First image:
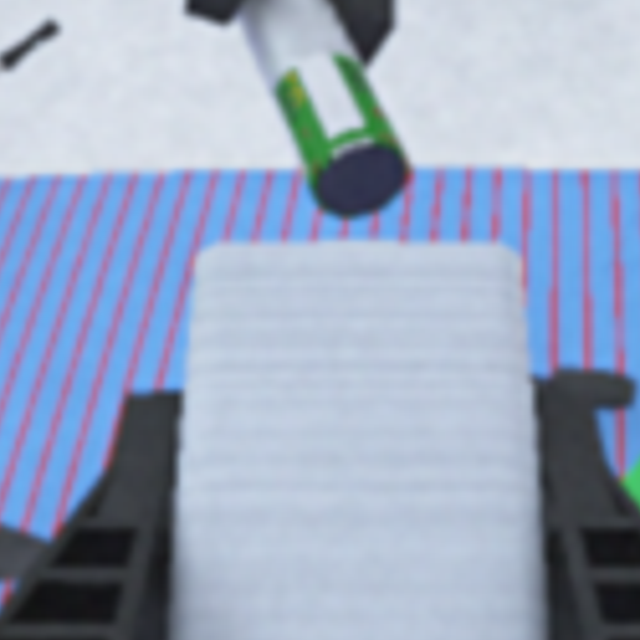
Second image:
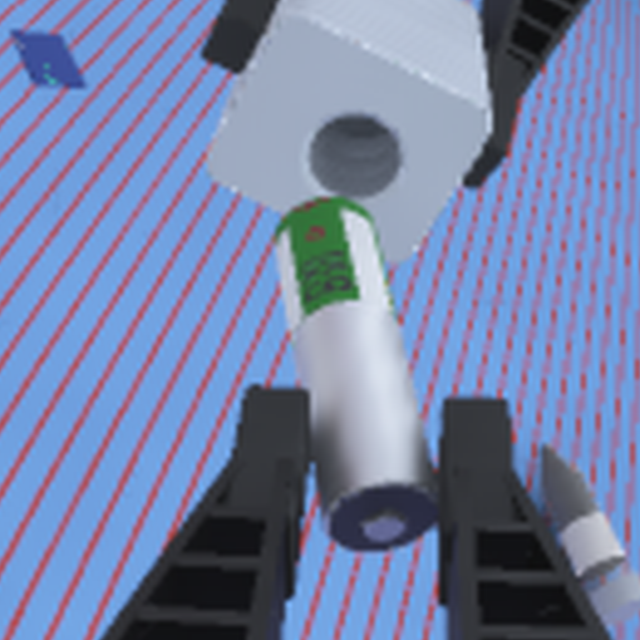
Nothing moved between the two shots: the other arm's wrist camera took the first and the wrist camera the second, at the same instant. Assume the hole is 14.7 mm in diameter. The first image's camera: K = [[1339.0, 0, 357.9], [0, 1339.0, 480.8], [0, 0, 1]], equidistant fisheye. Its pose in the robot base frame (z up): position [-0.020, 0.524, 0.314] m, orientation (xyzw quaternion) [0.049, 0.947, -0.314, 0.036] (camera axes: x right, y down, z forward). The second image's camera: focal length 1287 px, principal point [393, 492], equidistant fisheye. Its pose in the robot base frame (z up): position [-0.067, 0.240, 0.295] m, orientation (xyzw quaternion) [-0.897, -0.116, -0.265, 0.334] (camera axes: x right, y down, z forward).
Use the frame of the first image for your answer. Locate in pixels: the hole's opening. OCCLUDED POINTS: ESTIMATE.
[340, 329]
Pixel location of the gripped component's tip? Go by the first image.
[362, 181]
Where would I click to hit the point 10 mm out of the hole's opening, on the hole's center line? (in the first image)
[340, 265]
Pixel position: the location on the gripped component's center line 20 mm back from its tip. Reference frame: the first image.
[322, 96]
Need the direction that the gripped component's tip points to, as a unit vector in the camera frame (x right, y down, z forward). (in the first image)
[0.29, 0.77, -0.56]
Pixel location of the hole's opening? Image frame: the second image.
[354, 161]
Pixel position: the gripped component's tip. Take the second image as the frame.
[324, 233]
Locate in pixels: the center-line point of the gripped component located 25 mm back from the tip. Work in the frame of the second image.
[350, 362]
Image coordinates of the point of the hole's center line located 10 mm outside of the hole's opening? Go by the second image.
[351, 188]
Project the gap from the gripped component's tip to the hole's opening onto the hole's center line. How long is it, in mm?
25.3 mm
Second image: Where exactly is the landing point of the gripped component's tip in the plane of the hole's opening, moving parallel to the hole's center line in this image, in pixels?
[334, 160]
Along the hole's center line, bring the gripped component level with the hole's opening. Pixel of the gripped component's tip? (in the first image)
[362, 335]
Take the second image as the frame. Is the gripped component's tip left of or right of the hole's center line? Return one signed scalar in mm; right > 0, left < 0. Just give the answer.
-3.1
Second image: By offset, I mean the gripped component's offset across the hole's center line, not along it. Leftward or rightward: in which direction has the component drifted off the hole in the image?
Leftward
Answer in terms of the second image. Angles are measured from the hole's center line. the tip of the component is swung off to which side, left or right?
left
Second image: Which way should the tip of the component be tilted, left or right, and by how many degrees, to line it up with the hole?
Right, 13 degrees
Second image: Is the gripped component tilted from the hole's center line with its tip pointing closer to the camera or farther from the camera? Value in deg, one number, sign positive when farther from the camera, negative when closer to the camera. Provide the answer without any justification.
-13
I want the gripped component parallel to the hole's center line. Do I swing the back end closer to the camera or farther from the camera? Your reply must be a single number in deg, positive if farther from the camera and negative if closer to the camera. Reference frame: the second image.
-13
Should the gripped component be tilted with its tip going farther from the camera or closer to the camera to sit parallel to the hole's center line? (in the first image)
Farther
